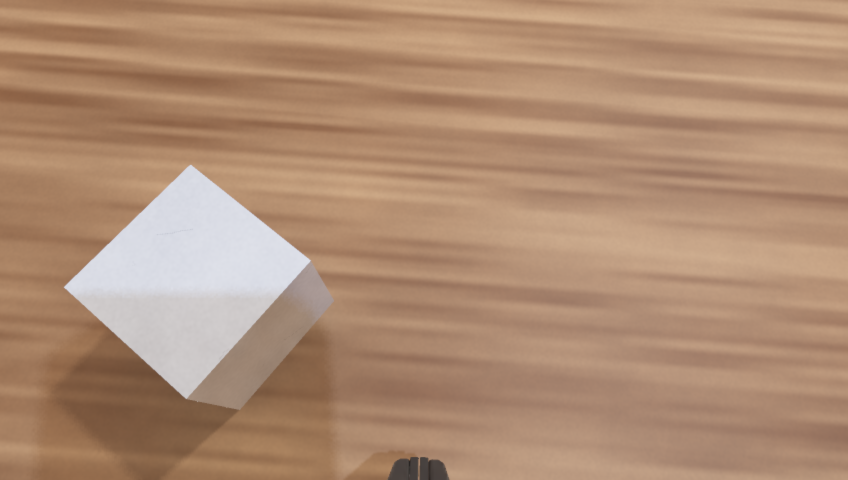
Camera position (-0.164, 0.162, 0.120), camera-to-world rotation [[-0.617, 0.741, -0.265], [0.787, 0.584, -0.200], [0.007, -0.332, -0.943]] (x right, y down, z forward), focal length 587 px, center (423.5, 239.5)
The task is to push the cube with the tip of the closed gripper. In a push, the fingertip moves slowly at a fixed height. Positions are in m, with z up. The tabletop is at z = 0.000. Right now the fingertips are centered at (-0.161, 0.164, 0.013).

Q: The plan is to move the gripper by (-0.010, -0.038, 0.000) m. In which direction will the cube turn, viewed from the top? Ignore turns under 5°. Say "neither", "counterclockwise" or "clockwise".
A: counterclockwise

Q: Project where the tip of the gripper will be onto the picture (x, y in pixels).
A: (292, 293)

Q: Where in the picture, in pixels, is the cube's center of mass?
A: (216, 294)

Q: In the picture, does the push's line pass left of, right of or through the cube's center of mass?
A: Right of it
